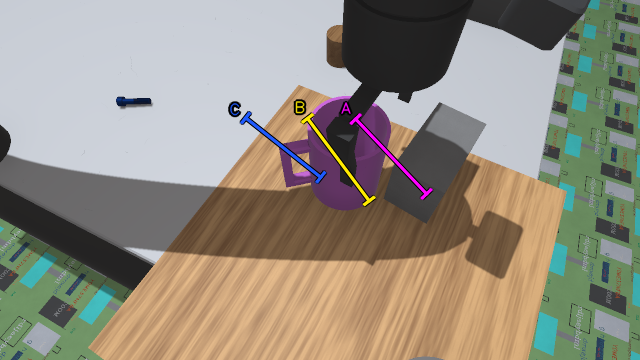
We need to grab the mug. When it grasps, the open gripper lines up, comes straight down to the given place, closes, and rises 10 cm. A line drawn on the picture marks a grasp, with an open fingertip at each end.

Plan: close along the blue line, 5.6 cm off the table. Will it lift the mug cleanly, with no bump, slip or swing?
No.
